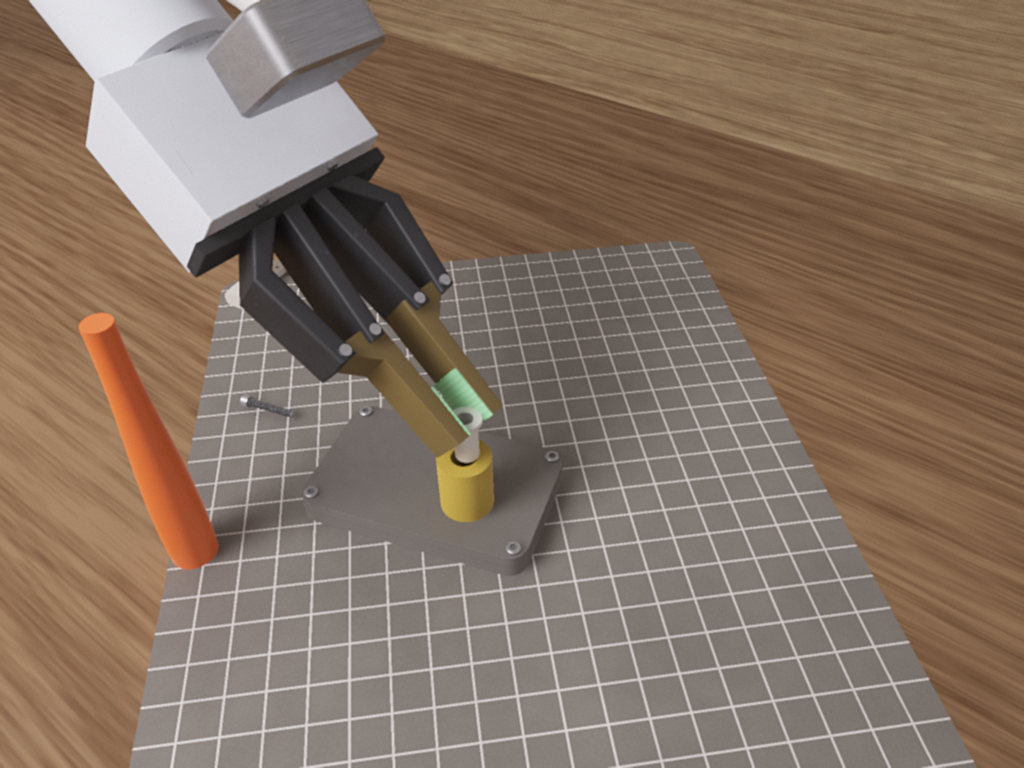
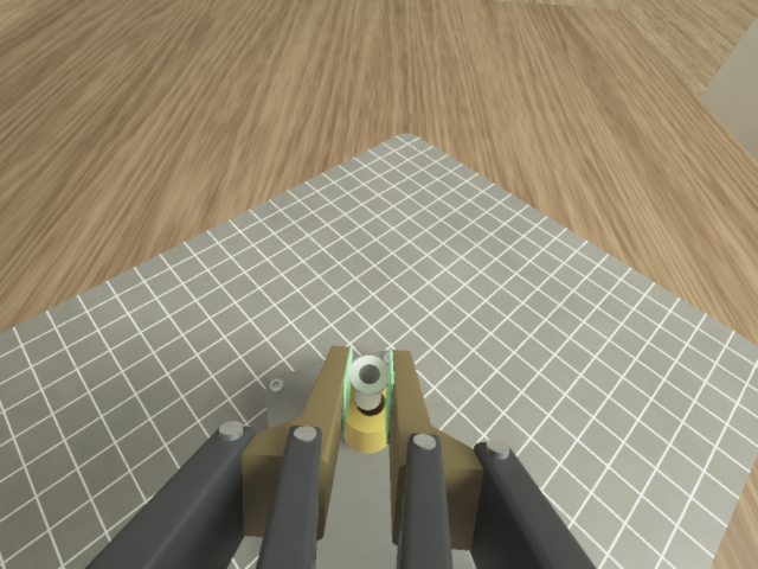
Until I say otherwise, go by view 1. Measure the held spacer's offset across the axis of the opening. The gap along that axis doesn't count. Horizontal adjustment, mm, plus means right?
-1.5 mm
